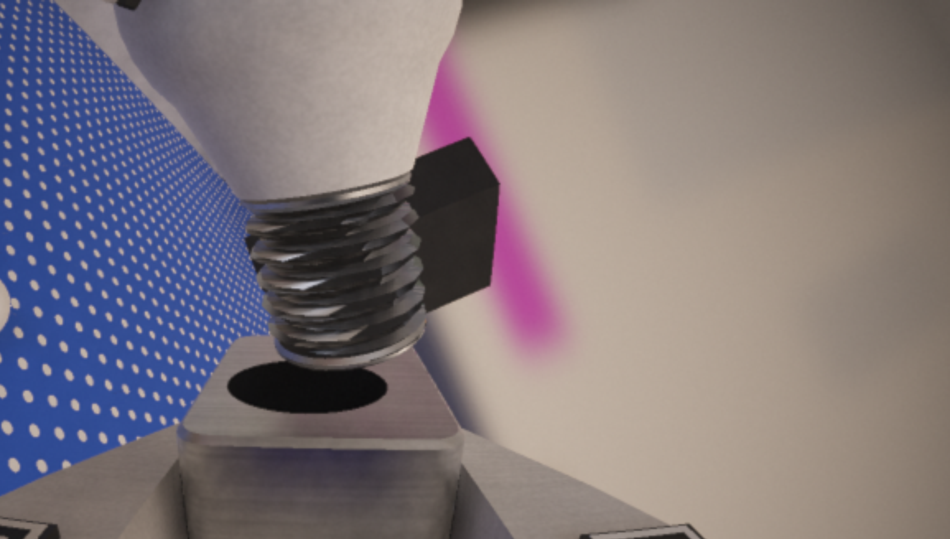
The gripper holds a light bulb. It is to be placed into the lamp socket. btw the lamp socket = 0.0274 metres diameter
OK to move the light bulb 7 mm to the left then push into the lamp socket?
No. Swing the light bulb's rear end 11° to the right and 13° further from the camera, pivoting on its leading end. Then make that move, and push it straight in.
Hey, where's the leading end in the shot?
(350, 333)
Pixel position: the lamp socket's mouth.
(307, 382)
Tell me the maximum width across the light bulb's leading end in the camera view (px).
143 px
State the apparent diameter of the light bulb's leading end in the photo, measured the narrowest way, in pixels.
65 px
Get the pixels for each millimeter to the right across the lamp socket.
5.9
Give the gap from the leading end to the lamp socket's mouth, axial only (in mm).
9 mm
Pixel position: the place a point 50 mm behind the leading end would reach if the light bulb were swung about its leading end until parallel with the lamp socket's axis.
(359, 30)
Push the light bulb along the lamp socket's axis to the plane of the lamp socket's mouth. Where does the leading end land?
(348, 384)
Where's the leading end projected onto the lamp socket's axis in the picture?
(308, 331)
